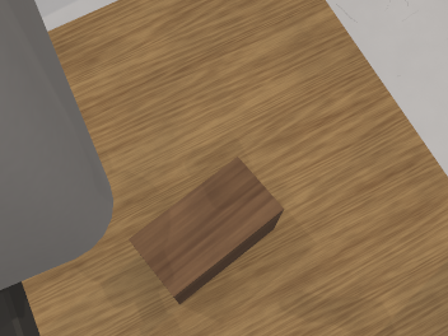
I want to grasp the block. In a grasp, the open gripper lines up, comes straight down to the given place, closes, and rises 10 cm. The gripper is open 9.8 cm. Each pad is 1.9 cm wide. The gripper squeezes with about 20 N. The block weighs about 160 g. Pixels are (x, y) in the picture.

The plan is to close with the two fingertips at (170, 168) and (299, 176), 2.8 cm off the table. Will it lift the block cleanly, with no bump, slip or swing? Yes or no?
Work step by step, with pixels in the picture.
Way in: clear.
The fingers overlap it by 2.6 cm from their tips.
They only catch its edge, so the first finger pushes it aside.
Answer: No
